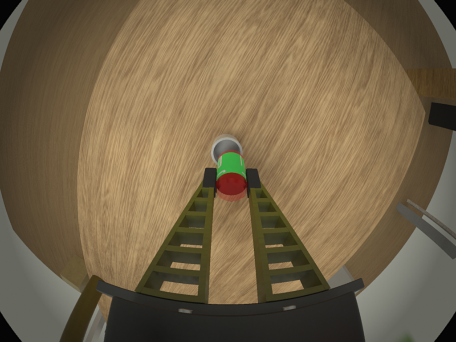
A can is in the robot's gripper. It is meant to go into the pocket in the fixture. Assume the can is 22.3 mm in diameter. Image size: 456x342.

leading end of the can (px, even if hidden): (230, 159)
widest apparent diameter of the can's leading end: 21 px
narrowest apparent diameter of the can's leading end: 17 px
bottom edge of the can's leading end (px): (230, 168)
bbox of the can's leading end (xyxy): [220, 150, 241, 168]
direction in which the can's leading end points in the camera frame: [0.00, -0.60, 0.80]
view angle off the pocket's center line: 13°

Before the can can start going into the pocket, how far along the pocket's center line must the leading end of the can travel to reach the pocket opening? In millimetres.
Unclear from nearly end-on: roughly 8 to 25 mm. A side view would help.
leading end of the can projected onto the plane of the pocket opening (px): (229, 156)

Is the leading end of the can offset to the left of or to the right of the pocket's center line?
right

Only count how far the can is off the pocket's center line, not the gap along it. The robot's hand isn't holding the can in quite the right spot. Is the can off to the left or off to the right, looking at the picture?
It's off to the right.

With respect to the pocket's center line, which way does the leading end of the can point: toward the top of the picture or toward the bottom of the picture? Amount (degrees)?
up, 18°

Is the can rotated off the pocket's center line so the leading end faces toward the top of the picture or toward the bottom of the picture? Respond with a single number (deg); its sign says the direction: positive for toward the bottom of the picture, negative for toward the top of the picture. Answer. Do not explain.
-18

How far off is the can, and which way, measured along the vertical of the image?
3 mm toward the bottom

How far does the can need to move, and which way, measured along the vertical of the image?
3 mm toward the top
